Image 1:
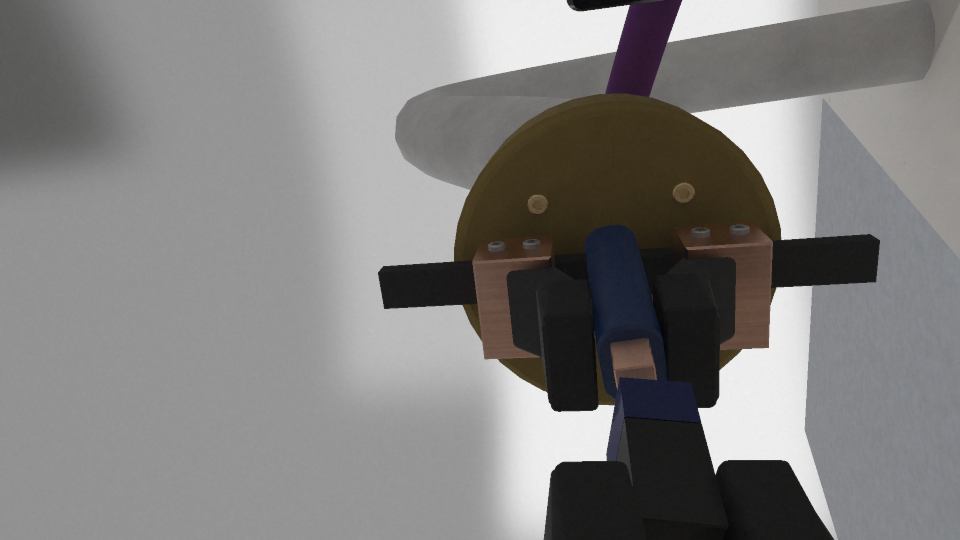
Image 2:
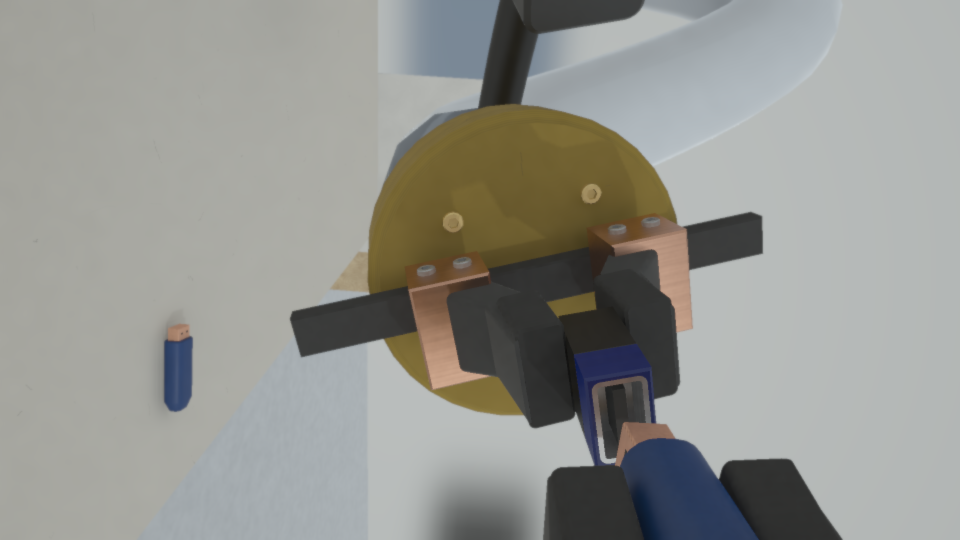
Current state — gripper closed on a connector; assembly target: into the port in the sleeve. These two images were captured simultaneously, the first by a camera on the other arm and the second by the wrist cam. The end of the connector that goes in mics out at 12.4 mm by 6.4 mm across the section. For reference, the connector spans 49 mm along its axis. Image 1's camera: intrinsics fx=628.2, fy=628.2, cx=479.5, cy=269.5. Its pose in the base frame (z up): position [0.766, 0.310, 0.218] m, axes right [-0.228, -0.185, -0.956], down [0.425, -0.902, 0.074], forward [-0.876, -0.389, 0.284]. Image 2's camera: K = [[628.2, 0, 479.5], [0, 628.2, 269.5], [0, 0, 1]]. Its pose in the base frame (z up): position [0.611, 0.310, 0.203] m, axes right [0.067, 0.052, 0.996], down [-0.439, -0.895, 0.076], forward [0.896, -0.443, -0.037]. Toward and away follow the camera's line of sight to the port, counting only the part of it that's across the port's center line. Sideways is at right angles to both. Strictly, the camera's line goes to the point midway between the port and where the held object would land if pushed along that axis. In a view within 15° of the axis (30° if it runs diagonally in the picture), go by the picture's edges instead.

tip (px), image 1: x=638, y=396
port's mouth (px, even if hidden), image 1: x=646, y=418
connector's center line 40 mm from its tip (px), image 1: x=614, y=266
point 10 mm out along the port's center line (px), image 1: x=638, y=373
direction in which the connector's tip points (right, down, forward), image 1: [-0.08, 0.53, -0.84]
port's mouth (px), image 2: x=623, y=420
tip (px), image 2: x=637, y=460
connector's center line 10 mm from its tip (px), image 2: x=661, y=508
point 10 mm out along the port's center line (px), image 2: x=642, y=461
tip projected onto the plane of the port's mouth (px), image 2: x=624, y=432
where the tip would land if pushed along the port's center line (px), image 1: x=643, y=428
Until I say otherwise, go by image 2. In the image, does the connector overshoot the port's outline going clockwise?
Yes.
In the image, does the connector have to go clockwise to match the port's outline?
No.
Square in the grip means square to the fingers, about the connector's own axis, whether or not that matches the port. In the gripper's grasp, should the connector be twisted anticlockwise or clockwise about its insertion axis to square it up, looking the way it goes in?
Anticlockwise
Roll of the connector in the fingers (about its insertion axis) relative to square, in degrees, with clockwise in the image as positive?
6°
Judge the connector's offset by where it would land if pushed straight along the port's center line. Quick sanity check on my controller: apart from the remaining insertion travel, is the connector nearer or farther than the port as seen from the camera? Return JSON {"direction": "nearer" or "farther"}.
{"direction": "farther"}
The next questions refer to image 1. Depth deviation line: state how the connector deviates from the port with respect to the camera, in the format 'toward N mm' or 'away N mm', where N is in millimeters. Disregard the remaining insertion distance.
away 2.0 mm
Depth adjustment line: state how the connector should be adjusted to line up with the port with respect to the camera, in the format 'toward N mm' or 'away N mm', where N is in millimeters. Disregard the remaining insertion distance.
toward 2.0 mm
